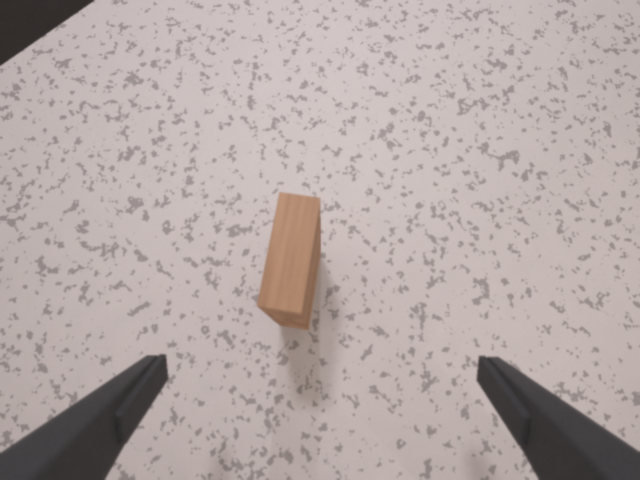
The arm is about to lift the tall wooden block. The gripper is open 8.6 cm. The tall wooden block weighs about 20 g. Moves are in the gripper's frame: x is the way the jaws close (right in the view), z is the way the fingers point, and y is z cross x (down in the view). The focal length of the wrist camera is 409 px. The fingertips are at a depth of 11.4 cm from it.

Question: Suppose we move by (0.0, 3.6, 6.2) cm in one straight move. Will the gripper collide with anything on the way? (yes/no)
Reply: yes

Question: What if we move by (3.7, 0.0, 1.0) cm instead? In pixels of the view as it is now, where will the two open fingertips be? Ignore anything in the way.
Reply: (303, 349) and (588, 350)

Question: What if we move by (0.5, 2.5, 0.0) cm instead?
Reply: (191, 444) and (484, 446)

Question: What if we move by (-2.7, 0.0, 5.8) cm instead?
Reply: (154, 292) and (361, 293)

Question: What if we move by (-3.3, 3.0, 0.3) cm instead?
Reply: (72, 450) and (355, 451)

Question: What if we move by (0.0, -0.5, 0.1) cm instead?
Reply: (168, 348) and (476, 349)

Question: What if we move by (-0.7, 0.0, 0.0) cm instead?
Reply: (142, 366) and (450, 367)
